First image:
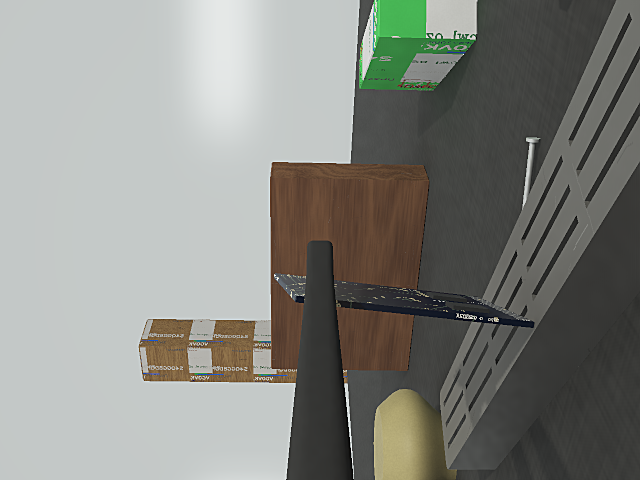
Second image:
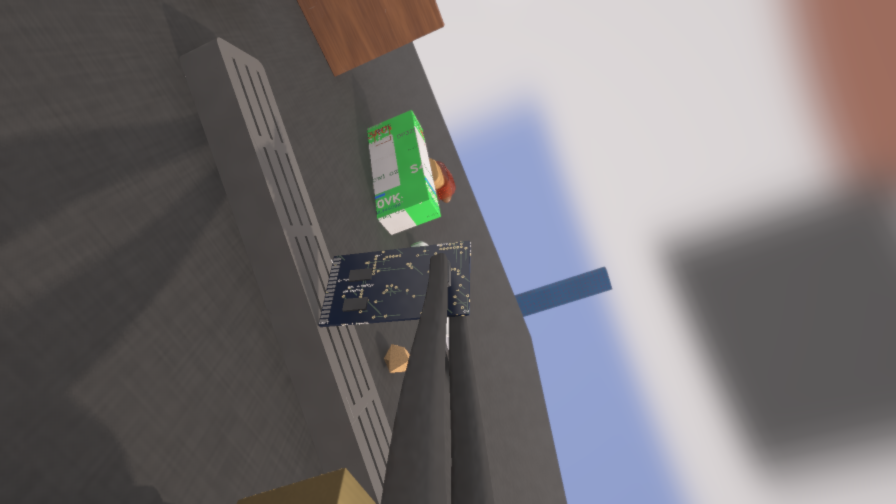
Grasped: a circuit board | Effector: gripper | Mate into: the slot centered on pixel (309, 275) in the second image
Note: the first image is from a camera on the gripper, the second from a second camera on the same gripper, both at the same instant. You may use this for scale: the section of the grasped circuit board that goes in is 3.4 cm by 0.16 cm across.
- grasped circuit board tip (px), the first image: (503, 311)
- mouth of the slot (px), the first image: (510, 337)
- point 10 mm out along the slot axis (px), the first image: (474, 336)
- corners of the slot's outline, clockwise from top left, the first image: (526, 304), (527, 310), (496, 365), (495, 359)
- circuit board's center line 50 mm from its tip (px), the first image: (327, 291)
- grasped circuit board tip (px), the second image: (326, 290)
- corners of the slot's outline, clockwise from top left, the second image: (294, 236), (296, 236), (324, 314), (322, 315)
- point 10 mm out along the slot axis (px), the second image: (330, 268)
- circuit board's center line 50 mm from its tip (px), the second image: (441, 278)
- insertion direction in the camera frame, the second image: [-0.93, 0.32, 0.20]
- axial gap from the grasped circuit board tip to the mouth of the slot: 3 mm
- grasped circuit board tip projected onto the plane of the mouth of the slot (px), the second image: (320, 292)
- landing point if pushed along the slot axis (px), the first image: (515, 311)
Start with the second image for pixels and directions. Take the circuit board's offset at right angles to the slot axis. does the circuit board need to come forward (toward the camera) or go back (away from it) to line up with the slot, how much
forward, 4 mm
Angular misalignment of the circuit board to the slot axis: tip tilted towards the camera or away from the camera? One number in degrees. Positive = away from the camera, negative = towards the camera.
+1.6
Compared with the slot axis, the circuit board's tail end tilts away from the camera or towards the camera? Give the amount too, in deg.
towards, 1.6°
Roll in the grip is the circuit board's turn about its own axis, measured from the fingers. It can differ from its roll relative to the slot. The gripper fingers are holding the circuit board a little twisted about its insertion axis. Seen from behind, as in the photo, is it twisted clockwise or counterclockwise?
Counterclockwise
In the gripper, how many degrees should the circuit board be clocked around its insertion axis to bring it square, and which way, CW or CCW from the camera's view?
22.5° CW
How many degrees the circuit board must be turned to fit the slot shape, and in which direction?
39.5° counterclockwise
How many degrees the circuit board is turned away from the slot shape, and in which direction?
39.5° clockwise
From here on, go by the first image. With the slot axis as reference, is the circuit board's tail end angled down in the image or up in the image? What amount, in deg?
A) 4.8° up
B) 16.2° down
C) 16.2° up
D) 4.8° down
A
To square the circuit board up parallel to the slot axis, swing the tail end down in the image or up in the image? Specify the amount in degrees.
down, 4.8°
